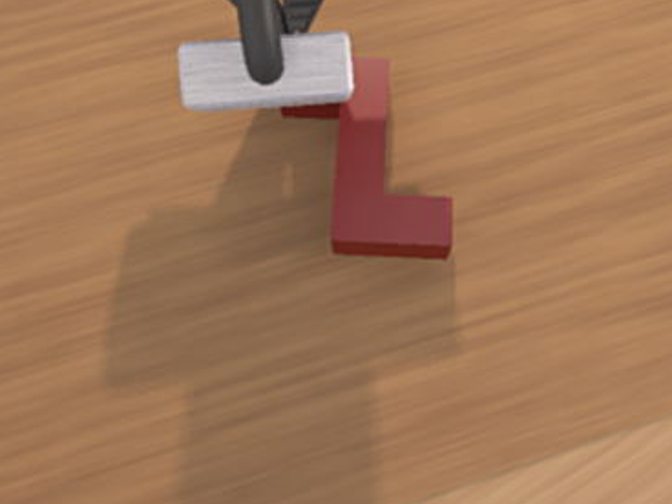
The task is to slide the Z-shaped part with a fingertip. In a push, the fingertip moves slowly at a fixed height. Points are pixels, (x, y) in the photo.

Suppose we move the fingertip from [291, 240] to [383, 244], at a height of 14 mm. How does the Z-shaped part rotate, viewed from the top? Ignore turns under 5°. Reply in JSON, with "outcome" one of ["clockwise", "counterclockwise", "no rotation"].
{"outcome": "counterclockwise"}
